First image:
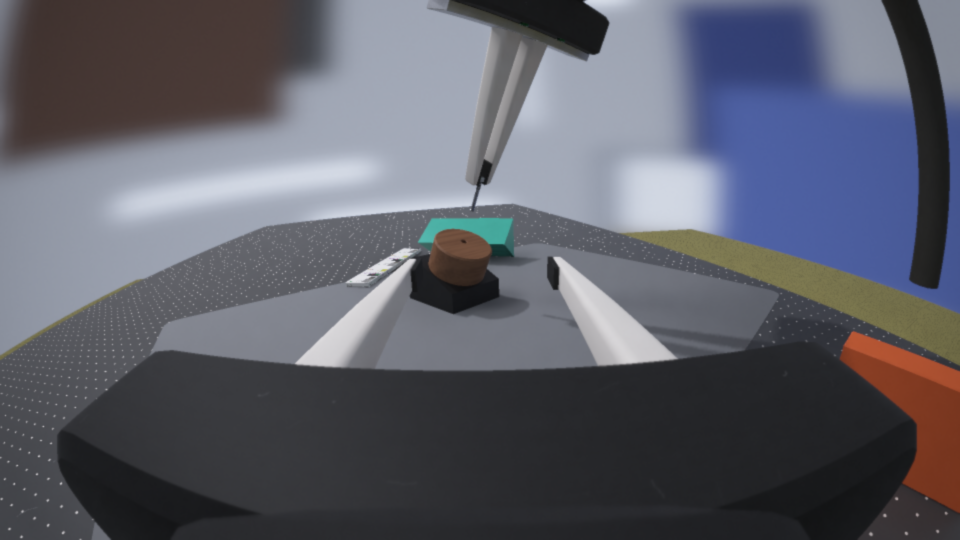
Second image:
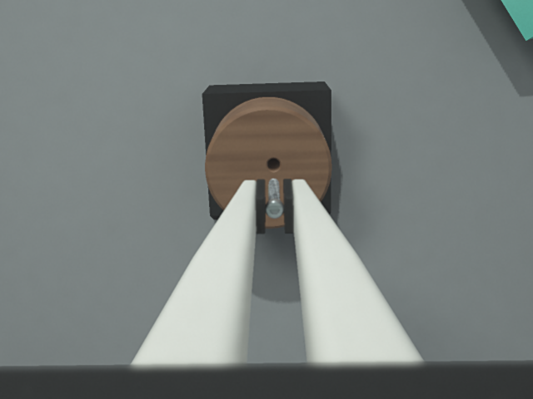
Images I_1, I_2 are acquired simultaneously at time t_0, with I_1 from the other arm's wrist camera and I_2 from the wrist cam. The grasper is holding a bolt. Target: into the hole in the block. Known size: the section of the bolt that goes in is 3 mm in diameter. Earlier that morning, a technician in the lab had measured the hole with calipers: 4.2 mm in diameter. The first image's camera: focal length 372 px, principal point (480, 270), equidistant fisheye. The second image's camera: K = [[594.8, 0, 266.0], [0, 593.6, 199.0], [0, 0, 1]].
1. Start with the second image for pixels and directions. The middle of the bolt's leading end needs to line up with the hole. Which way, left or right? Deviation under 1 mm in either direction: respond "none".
none

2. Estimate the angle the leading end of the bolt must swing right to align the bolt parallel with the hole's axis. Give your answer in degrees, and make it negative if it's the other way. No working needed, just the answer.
0
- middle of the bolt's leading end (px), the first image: (471, 210)
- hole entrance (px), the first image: (464, 241)
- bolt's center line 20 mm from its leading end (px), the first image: (479, 184)
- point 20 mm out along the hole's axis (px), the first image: (470, 216)
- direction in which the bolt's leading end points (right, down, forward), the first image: [-0.25, 0.81, 0.53]
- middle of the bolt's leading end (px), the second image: (273, 183)
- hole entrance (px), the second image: (273, 164)
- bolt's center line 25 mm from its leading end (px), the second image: (274, 210)
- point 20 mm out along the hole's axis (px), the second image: (273, 181)
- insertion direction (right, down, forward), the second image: [0.01, -0.30, 0.95]
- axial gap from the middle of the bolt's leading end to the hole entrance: 24.2 mm
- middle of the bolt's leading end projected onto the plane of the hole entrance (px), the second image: (273, 163)
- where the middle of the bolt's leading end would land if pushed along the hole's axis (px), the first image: (463, 240)
